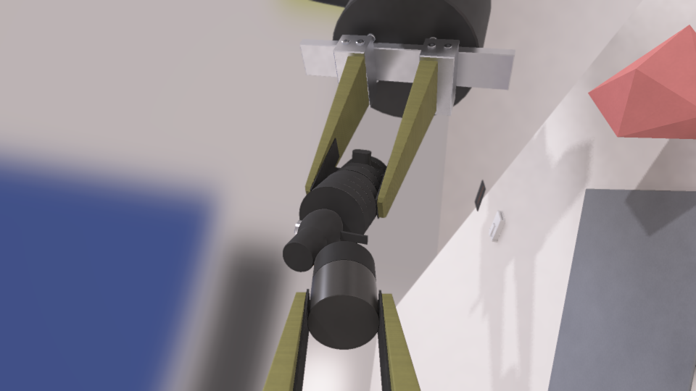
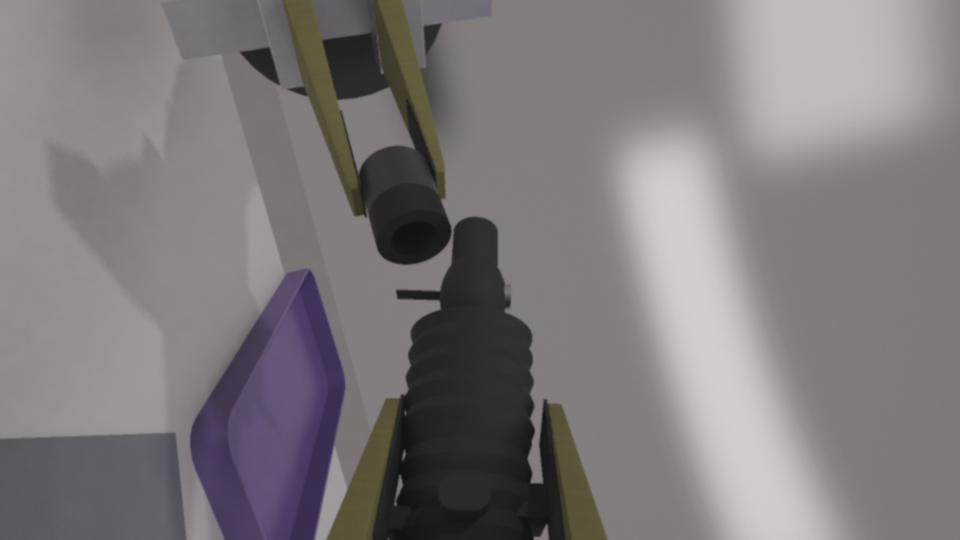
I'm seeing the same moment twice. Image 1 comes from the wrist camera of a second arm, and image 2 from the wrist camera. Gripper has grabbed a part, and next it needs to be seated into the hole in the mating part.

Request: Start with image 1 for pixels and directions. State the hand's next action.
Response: Tilt the part's rear end 19 deg left and 3 deg towards the camera, pivoting on its tip. Shift the part 0.0148 m right. Then push it straight in.
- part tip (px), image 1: x=297, y=257
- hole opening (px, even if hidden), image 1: x=344, y=266
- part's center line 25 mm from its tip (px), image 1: x=326, y=225
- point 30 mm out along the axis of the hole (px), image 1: x=345, y=218
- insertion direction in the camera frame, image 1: [0.00, 0.44, -0.90]
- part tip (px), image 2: x=475, y=230
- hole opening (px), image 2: x=414, y=238
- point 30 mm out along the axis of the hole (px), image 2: x=446, y=337
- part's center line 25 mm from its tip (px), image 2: x=472, y=318
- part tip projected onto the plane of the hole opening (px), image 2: x=472, y=222
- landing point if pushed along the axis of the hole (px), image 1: x=296, y=262
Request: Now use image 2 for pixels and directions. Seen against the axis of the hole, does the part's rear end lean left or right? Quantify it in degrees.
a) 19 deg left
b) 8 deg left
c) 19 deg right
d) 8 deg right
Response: a
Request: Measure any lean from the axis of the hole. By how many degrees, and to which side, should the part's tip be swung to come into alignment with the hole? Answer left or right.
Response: 19 degrees, left
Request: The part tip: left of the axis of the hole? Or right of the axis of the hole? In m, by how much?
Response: right, 0.0147 m
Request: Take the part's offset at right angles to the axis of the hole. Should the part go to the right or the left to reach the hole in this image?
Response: The left
